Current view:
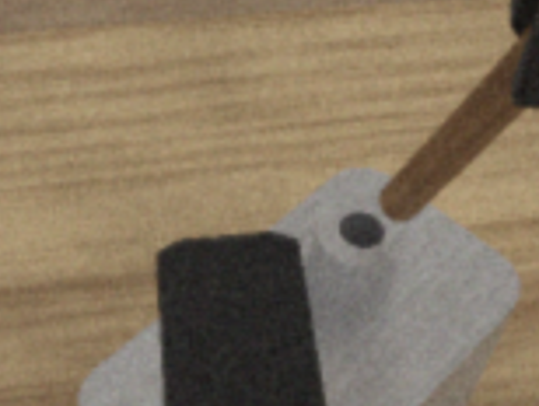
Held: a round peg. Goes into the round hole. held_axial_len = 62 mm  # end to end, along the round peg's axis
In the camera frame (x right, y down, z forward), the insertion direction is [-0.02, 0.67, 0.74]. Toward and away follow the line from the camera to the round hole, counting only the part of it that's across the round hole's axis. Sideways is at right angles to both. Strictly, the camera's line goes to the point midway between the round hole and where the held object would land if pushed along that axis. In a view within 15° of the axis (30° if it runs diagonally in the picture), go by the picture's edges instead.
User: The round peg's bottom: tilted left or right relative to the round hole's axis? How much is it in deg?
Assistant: Left, 13 deg
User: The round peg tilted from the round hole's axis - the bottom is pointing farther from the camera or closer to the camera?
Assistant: Farther
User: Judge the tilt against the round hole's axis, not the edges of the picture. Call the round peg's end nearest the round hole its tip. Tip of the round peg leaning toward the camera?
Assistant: No
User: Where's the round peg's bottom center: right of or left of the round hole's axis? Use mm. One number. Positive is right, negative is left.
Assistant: 4.6
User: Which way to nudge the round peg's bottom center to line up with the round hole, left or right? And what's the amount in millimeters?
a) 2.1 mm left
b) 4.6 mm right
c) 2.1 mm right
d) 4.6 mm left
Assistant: d
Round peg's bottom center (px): [399, 202]
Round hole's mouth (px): [361, 230]
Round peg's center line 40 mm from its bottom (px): [498, 100]
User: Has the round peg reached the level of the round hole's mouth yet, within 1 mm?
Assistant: No
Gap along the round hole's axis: 8.0 mm
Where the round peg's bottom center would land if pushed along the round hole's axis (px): [389, 233]
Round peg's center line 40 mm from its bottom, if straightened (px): [454, 14]
